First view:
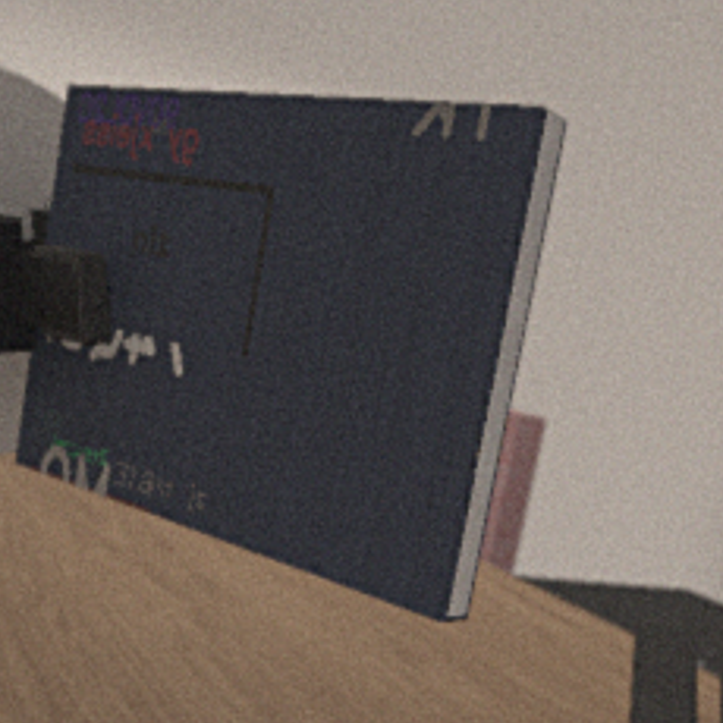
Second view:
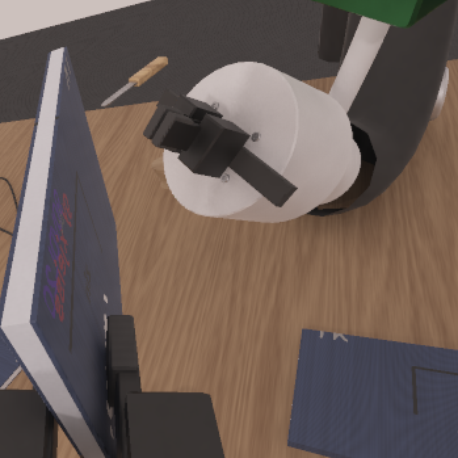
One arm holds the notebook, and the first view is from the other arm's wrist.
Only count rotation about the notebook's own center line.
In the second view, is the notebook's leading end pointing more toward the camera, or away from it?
away
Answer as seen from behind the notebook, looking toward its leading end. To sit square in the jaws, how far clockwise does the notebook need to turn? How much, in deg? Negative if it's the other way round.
15
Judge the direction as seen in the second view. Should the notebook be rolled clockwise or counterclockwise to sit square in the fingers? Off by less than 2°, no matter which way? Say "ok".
clockwise
